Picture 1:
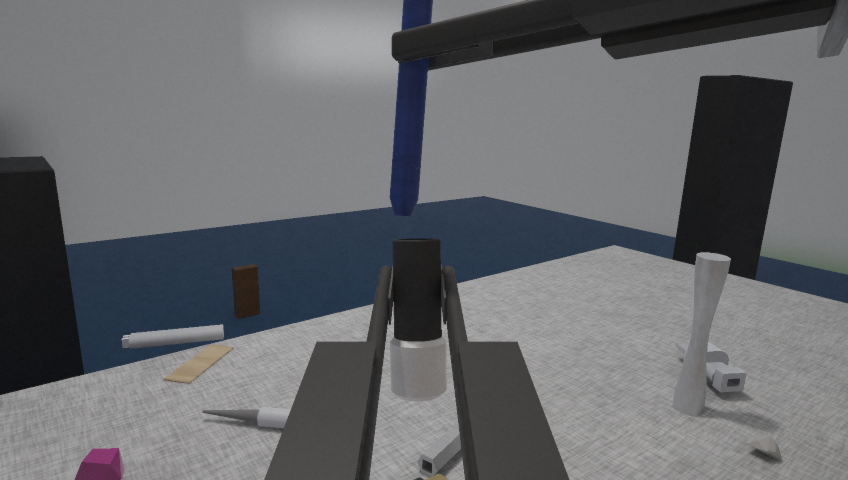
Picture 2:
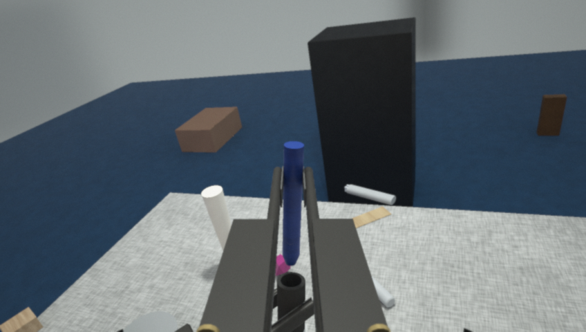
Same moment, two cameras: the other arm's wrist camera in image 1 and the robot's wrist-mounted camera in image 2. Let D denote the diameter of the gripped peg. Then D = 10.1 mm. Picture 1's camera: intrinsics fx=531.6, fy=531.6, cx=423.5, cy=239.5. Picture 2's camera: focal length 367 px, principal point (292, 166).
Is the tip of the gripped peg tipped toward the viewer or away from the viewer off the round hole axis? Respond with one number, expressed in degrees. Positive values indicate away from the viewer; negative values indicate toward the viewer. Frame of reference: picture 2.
5

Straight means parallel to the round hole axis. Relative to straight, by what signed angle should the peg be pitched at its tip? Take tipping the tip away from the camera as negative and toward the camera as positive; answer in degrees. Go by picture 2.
+5°

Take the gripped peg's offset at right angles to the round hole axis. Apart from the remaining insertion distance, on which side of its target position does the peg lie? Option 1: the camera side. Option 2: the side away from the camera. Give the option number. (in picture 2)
2

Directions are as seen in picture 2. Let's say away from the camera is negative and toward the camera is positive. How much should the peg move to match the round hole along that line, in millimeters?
+5.4 mm

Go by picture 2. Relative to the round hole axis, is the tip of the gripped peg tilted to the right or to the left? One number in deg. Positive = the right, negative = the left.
-1

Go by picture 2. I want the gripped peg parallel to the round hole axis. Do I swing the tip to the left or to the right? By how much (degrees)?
1 degree right

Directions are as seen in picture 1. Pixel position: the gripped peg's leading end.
(402, 215)

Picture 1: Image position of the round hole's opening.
(416, 239)

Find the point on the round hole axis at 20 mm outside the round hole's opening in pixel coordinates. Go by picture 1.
(415, 181)

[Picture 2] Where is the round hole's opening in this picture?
(291, 280)

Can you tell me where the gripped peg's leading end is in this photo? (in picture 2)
(290, 262)

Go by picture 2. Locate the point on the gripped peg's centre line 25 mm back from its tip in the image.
(291, 226)

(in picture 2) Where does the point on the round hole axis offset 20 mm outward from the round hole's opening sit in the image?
(290, 250)

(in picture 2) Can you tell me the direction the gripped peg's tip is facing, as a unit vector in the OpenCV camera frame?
[-0.02, 0.91, 0.42]

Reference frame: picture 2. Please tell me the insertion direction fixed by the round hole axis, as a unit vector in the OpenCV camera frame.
[0.00, 0.94, 0.34]

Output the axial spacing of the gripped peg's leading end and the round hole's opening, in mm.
8.3

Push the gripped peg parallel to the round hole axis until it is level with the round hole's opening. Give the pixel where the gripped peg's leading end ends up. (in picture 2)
(290, 274)

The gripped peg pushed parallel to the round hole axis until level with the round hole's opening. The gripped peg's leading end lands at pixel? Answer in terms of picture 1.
(403, 239)
